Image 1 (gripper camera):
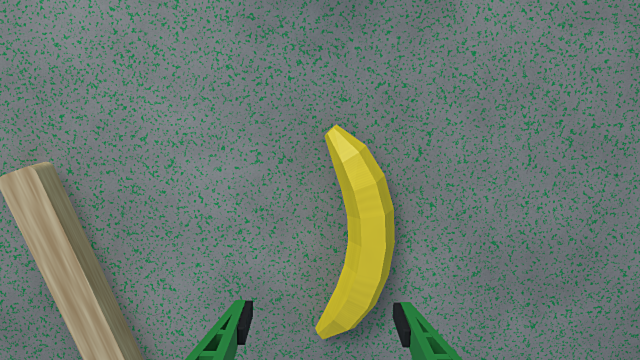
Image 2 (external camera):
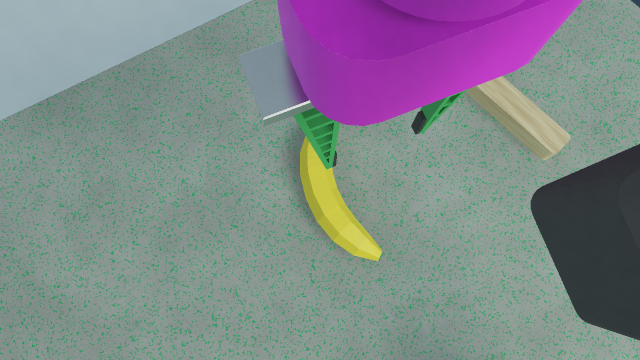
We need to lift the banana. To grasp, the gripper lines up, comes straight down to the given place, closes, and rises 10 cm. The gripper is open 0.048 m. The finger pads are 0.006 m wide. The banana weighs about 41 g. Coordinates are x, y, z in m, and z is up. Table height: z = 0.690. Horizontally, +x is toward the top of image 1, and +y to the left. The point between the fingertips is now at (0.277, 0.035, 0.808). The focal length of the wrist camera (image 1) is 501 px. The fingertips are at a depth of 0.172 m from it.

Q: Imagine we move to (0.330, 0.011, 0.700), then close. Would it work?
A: No.
